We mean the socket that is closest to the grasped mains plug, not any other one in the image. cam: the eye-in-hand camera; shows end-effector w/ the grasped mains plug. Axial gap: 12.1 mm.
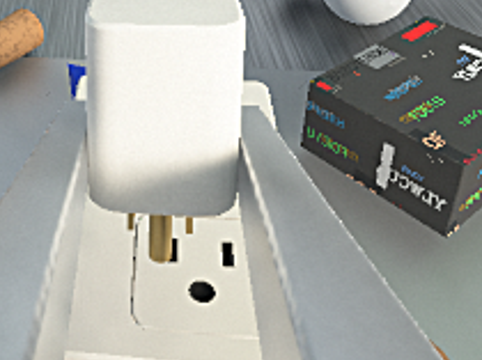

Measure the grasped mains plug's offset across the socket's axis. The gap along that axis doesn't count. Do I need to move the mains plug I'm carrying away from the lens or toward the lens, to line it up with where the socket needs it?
I need to move it away from the lens.
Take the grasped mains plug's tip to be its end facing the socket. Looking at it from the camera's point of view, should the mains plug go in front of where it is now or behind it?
behind
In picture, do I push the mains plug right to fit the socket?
Yes
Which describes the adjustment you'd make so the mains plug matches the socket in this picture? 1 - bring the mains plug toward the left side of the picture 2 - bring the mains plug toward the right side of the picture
2
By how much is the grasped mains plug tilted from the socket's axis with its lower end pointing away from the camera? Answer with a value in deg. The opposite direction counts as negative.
-9.3
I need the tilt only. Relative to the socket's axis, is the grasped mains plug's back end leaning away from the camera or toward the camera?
Away
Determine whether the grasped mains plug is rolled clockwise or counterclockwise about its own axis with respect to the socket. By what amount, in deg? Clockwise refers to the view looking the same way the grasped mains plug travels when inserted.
Counterclockwise, 0.8°
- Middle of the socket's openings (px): [201, 269]
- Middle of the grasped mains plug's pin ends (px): [159, 239]
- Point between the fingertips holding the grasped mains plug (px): [161, 114]
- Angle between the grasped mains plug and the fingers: 90.1°
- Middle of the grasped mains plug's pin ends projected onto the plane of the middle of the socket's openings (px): [158, 278]
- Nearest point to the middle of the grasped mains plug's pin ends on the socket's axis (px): [203, 231]
